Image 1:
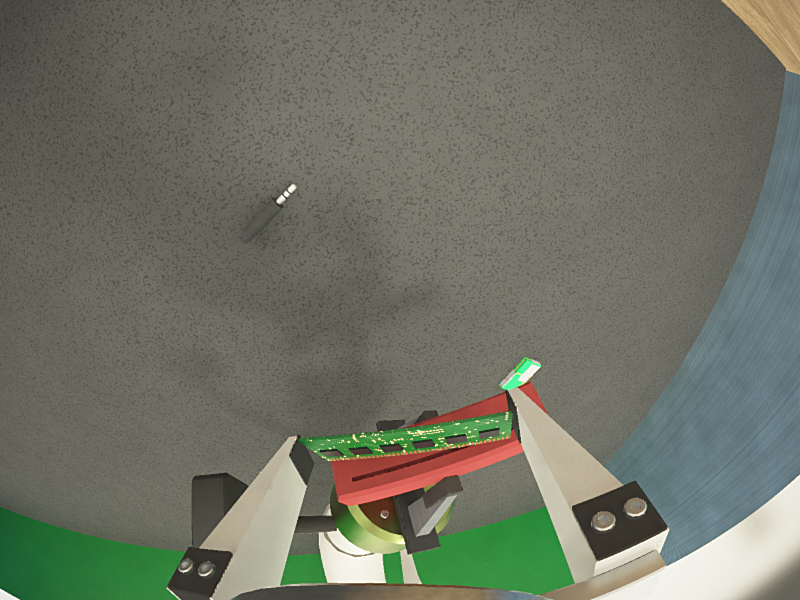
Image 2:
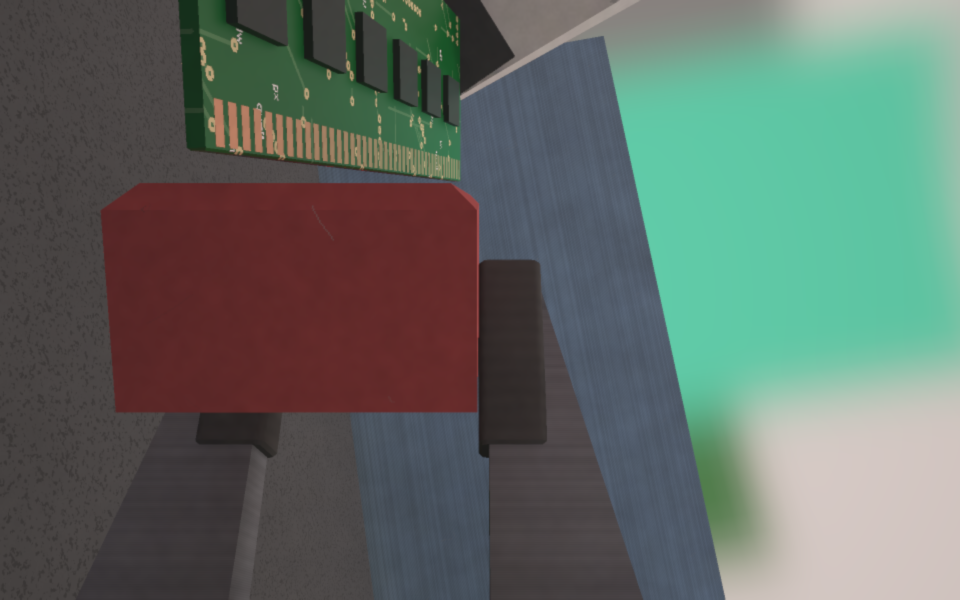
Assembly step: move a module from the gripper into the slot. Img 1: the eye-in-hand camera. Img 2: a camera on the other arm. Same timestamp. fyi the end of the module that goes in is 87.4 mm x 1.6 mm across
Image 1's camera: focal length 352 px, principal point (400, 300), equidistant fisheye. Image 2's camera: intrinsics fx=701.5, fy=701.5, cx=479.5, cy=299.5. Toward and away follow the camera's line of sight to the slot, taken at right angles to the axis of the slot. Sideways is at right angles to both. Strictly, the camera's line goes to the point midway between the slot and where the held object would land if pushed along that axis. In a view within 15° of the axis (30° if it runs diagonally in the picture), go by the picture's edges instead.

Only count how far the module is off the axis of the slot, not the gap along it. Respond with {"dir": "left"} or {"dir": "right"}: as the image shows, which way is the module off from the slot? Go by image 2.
{"dir": "left"}
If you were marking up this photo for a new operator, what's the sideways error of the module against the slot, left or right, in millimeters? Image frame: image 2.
Left, 5 mm
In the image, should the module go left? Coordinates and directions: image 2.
No
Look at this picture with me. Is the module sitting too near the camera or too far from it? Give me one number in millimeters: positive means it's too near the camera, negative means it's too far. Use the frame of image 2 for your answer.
+10 mm
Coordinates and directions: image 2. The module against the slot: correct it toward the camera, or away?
away
